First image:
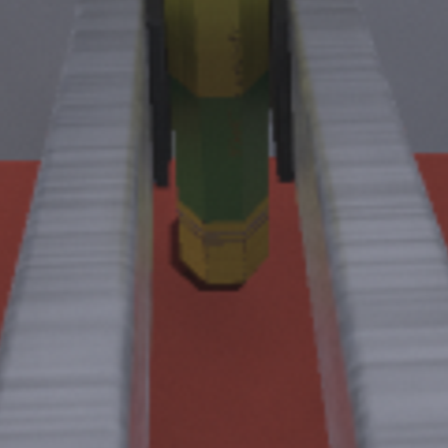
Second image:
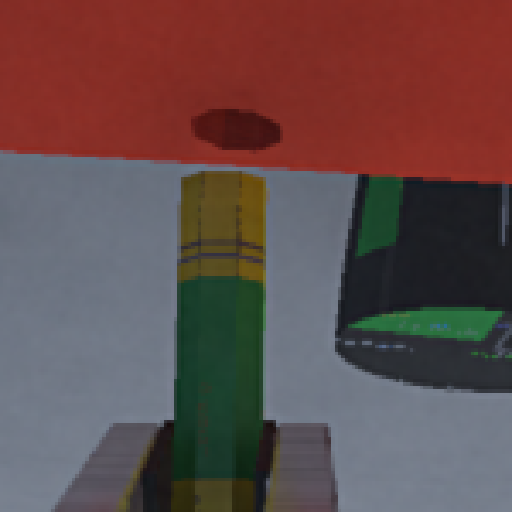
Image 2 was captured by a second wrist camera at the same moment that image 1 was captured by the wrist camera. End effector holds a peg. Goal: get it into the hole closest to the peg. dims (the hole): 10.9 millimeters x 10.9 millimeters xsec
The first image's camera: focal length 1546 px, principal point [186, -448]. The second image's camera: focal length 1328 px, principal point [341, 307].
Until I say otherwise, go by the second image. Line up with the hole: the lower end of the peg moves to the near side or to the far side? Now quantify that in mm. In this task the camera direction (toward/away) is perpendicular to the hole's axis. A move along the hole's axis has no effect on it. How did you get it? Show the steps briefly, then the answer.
The second image: leading end at [224, 184], hole at [236, 130]
The first image: leading end at [224, 240], hole at [216, 243]
Let g be the gap along the axis, d the offset away from the second image's camera, and s the offset to the right in the second image
s ≈ -0.7 mm
In the second image it looks 6.3 mm out along the axis: 0.9 g + 0.44 d = 6.3
In the first image it looks 0.5 mm out along the axis: 0.4 g + 0.92 d - 0.04 s = 0.5
Solving: g = 8.6 mm, d = -3.2 mm
So: Far side, 3.2 mm
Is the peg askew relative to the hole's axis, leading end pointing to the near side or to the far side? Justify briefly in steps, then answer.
If it were straight, the peg would be seen about 66° from end-on
It's seen about 72° from end-on
Its rear end leans 72 - 66 = 6° to the far side, so its leading end points to the near side
So: Near side
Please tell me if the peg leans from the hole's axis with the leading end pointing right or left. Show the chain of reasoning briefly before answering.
Leading end at [224, 184]
30 mm back along its center line: [219, 439]
If it were straight, that would be at [196, 434]
The difference has a component of 23.0 px right
At about 9.07 px/mm, that's 23.0 / 9.07 = 2.5 mm
Its rear end leans asin(2.5 / 30) = 5° that way, so its leading end points left
So: Left
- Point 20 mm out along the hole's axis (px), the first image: [226, 164]
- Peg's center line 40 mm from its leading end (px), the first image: [216, 20]
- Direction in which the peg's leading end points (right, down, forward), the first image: [0.03, 0.80, 0.60]
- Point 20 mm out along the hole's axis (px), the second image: [219, 285]
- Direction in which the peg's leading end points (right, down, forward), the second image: [0.00, -0.97, 0.23]
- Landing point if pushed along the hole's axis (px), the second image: [231, 117]
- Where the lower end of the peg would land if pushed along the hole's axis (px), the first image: [220, 272]
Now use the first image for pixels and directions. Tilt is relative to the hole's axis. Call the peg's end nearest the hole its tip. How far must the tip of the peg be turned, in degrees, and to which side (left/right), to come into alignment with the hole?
5 degrees, left
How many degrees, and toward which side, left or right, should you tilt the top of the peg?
5 degrees, right
